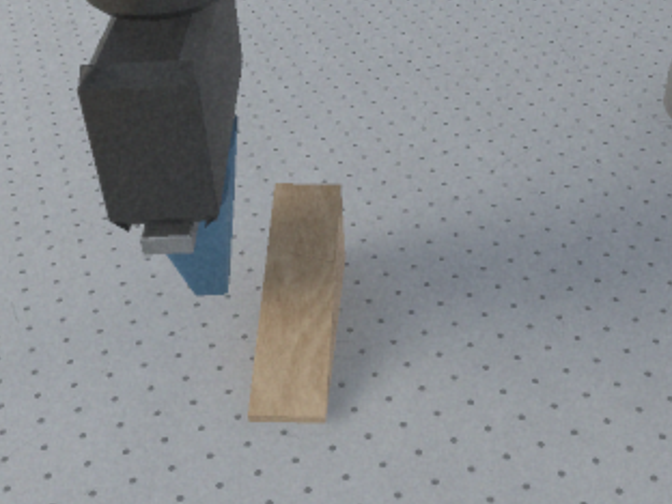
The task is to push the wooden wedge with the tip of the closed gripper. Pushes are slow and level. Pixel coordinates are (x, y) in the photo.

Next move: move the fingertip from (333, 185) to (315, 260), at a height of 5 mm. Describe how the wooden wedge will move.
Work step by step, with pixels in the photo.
In the photo, it goes mostly down.
The center of mass is at (303, 283). Projected to the push's height, it's at (305, 299).
The push's line passes through the center of mass.
Pushing down, through the center of mass, slides it with almost no turn.
Answer: It slides along with almost no turn.
